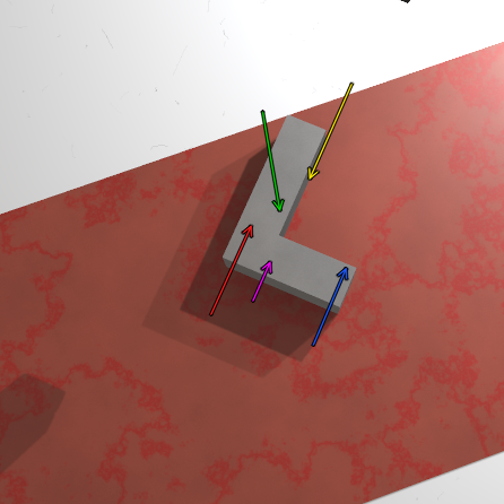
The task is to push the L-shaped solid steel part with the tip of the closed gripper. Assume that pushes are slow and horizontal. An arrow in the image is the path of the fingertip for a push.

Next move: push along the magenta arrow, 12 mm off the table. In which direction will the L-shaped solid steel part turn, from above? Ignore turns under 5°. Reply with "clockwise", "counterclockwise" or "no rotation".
no rotation
